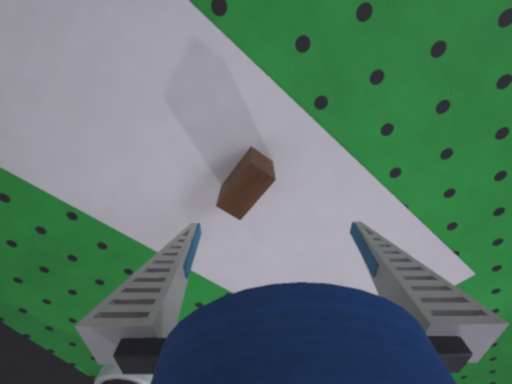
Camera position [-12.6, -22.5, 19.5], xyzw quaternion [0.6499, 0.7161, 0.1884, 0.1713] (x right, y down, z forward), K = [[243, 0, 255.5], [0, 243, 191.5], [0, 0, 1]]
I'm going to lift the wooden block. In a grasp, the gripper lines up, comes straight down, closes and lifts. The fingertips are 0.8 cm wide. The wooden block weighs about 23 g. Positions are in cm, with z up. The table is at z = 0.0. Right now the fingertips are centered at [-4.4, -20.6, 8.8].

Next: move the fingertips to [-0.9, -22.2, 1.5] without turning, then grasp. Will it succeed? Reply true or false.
false

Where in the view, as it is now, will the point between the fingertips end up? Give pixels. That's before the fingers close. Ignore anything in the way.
[247, 207]

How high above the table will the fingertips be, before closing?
1.5 cm
